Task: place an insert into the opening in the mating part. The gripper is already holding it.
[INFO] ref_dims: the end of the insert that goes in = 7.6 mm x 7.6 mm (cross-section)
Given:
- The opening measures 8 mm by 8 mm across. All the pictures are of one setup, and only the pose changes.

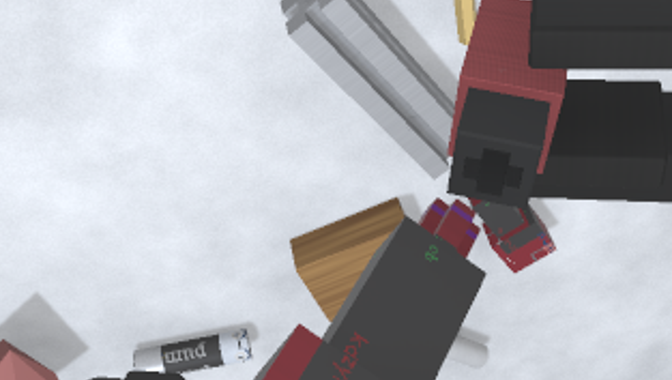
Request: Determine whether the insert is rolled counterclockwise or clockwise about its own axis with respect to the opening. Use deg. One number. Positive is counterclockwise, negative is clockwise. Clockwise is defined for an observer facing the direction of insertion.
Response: -24

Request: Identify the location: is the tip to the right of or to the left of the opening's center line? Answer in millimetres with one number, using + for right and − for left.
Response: -3.8

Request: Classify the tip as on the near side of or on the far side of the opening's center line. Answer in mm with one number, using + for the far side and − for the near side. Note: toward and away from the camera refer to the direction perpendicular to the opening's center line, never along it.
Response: 6.0

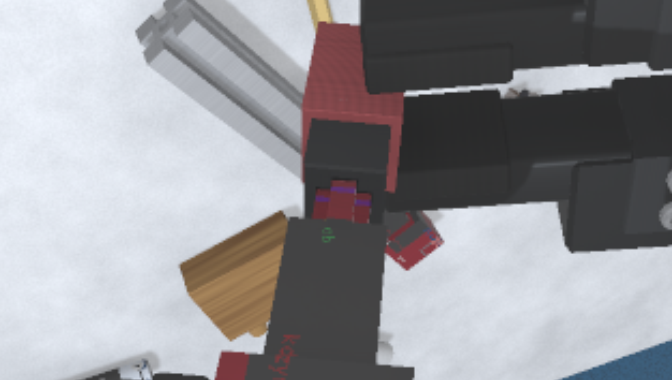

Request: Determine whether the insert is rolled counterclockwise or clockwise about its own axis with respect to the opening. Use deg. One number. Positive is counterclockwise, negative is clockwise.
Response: 0

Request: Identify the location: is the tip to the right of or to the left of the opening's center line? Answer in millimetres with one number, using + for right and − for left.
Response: 0.0

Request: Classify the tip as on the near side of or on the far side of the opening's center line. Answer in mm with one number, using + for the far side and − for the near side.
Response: 0.0

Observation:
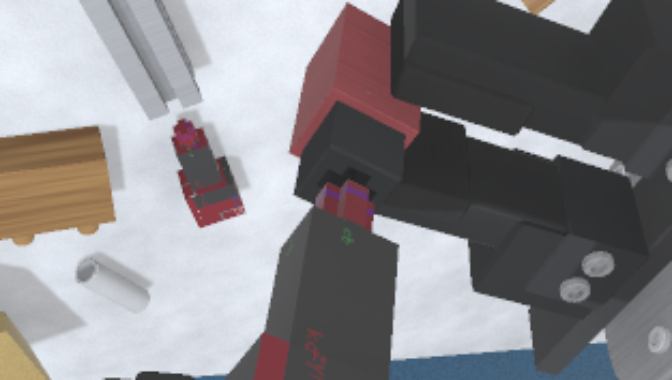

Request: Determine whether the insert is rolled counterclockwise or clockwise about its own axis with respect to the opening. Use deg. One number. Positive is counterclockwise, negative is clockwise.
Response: 0

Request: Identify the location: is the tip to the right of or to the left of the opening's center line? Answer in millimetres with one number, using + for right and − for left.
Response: 0.0

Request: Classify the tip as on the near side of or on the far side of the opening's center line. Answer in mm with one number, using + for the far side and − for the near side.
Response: 0.0

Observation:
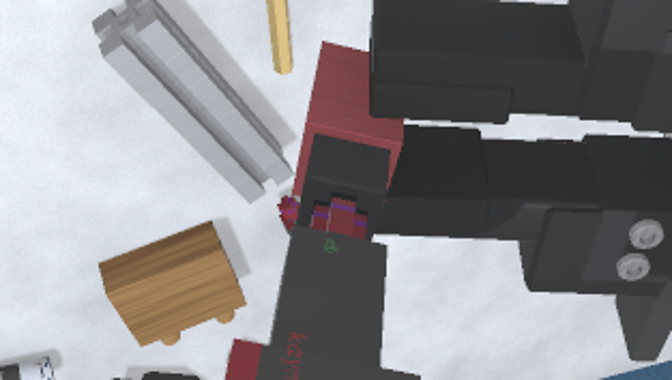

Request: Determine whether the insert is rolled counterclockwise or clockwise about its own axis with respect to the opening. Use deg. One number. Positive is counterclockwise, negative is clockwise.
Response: -1

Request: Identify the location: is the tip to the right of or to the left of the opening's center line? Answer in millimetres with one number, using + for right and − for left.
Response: 0.0

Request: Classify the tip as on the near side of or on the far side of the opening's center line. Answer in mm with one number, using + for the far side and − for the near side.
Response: 0.0

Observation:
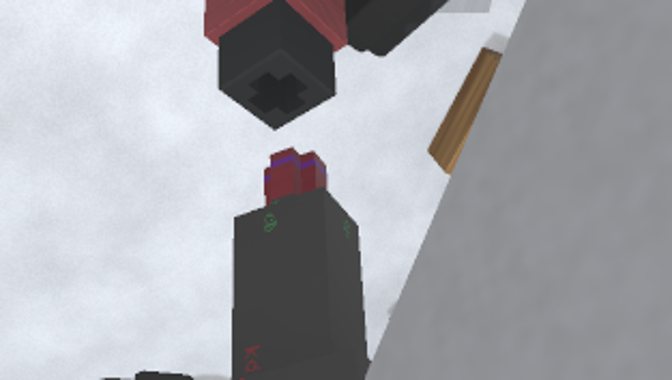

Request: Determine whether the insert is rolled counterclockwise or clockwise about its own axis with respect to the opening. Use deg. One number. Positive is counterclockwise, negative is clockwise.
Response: -12

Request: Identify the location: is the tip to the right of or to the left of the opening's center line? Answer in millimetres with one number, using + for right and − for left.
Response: 2.1

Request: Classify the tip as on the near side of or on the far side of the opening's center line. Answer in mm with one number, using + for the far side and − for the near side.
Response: 2.5

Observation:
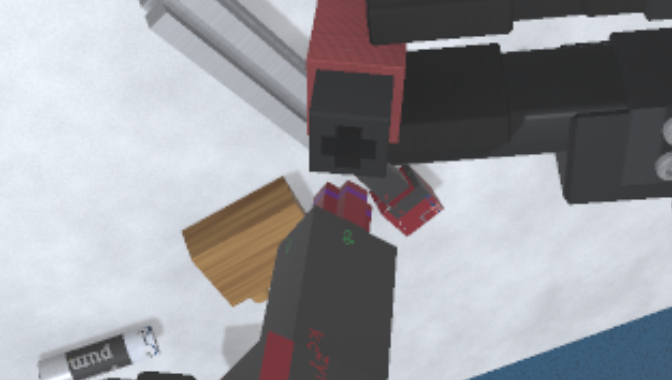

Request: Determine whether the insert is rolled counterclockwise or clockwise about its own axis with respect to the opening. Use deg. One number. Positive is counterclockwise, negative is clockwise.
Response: -31

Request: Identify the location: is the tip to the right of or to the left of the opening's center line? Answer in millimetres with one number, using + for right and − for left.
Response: 0.2

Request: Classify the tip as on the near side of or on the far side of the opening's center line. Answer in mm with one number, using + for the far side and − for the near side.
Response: 2.2

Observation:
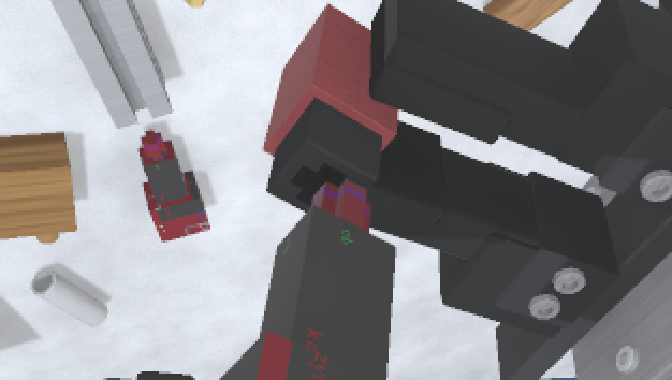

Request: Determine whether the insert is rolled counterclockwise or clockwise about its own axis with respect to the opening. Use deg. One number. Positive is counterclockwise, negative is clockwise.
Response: 0

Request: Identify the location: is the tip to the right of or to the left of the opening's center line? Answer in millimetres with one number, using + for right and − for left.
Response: 3.3

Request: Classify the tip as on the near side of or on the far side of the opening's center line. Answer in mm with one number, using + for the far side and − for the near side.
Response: 1.4

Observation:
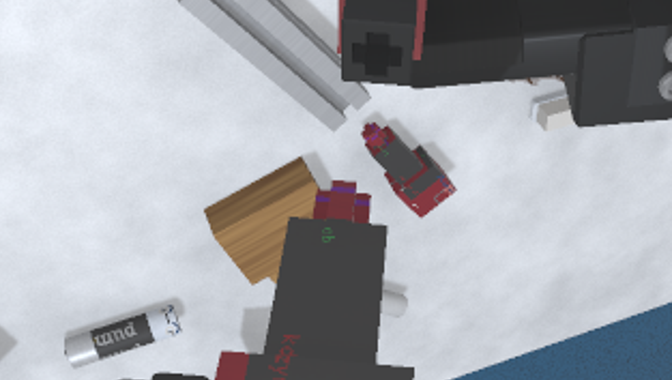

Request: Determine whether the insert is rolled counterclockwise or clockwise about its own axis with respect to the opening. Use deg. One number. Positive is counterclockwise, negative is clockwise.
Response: -1

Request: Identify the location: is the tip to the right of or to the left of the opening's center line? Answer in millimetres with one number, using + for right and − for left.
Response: -2.3

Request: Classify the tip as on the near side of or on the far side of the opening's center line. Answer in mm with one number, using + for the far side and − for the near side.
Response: 4.4
